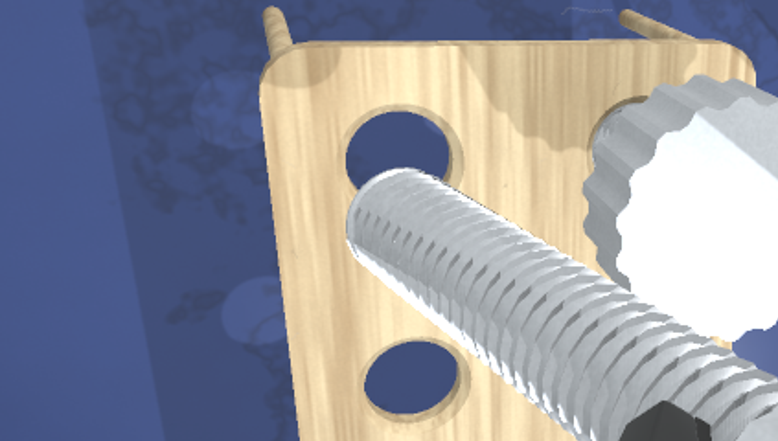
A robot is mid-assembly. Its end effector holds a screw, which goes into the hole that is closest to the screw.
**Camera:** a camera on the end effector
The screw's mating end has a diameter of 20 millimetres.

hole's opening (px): (401, 164)
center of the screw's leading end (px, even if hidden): (398, 219)
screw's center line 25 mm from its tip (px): (467, 268)
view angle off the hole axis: 18°
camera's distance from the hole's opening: 20.3 cm
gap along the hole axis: 32.2 mm
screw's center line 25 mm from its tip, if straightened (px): (423, 275)
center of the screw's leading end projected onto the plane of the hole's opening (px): (374, 166)
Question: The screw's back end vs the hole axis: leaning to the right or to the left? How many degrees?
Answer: 15° right
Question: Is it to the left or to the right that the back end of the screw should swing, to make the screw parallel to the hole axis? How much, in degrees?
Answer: 15° left
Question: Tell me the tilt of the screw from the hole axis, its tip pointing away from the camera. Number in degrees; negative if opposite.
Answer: -6
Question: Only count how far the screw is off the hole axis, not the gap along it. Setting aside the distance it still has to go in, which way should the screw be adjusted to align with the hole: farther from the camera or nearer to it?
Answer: Farther
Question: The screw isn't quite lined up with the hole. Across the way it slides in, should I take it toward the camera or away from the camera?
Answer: away
